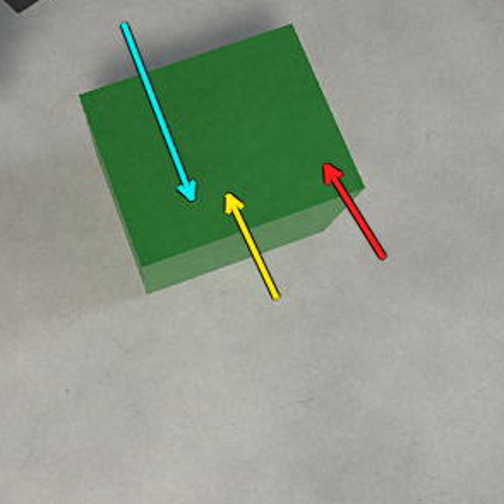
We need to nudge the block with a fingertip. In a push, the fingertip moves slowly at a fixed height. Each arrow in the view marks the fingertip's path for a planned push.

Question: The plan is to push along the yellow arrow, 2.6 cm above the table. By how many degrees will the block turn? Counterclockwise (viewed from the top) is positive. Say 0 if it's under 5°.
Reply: 0
